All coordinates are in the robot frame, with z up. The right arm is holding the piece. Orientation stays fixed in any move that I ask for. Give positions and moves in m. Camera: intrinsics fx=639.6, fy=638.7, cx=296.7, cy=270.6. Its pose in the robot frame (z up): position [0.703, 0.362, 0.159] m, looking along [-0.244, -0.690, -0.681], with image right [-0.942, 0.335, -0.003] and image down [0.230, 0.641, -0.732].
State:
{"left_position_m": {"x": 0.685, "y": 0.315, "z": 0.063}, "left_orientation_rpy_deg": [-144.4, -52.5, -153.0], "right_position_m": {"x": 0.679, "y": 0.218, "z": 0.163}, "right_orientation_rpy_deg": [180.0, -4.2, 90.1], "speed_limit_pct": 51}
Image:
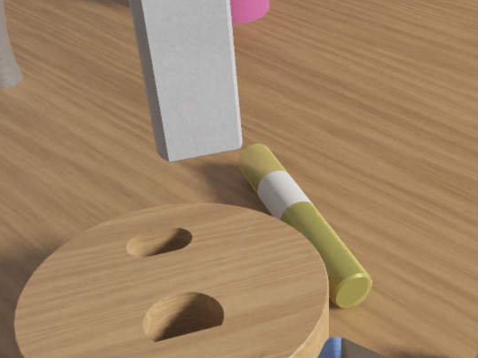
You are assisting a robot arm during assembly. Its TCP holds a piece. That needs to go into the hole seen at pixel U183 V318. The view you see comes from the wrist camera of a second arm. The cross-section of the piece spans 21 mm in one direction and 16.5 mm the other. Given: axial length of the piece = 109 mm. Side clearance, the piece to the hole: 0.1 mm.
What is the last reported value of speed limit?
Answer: 51%
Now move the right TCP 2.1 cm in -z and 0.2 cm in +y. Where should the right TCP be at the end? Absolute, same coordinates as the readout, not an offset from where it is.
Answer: {"x": 0.679, "y": 0.220, "z": 0.142}
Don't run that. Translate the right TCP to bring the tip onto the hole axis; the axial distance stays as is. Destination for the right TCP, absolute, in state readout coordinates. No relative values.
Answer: {"x": 0.692, "y": 0.233, "z": 0.164}
